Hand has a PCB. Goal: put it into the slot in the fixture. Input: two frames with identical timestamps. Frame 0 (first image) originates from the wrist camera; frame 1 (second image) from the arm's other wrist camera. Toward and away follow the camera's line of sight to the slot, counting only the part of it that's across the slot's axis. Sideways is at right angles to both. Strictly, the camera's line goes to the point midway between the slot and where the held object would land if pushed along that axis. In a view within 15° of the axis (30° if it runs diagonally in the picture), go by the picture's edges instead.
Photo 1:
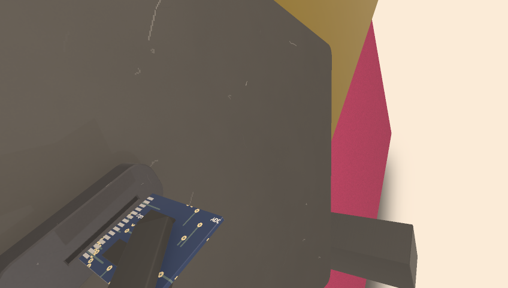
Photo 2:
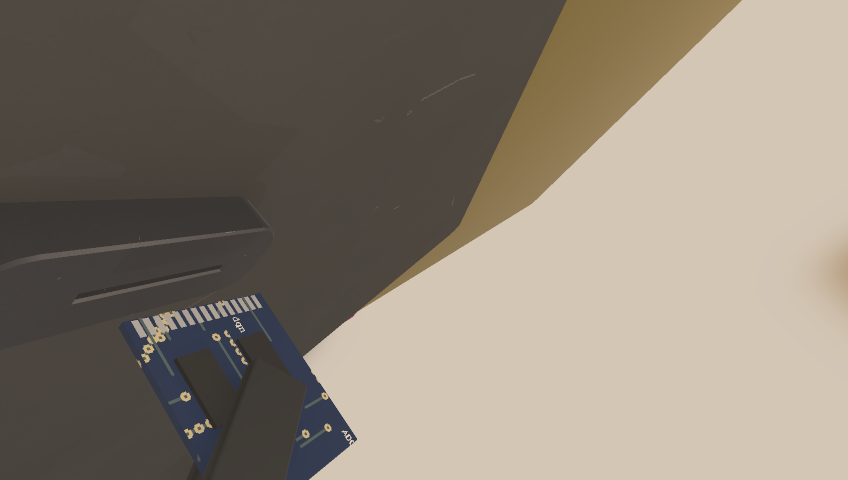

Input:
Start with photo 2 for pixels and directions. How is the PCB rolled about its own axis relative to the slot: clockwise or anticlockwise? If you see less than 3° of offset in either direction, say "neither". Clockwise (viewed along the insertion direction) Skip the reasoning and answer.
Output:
neither
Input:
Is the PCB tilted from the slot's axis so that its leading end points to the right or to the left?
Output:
right
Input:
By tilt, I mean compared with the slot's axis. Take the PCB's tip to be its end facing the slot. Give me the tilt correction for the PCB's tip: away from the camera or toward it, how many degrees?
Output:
Toward the camera, 2°
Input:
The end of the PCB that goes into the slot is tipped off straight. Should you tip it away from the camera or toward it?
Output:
toward
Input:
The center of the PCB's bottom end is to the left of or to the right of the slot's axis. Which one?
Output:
right
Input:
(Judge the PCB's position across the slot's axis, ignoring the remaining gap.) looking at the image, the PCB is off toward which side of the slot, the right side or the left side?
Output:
the right side
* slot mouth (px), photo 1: (106, 226)
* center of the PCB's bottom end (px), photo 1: (120, 224)
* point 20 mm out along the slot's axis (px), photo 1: (134, 237)
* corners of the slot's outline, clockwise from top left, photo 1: (65, 260), (136, 196), (139, 199), (69, 264)
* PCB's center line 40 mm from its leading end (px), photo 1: (187, 259)
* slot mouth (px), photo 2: (161, 280)
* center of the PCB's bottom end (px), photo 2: (199, 306)
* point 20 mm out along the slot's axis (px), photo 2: (218, 355)
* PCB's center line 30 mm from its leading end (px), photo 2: (277, 431)
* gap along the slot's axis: 9.2 mm
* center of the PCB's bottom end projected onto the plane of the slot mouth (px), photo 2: (174, 273)
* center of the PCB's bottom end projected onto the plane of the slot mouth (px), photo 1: (107, 219)
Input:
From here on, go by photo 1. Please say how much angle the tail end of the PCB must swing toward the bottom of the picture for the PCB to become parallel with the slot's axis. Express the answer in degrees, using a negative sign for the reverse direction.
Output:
-5
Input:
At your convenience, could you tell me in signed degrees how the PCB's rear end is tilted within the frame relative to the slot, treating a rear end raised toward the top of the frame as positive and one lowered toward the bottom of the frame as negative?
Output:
-5°
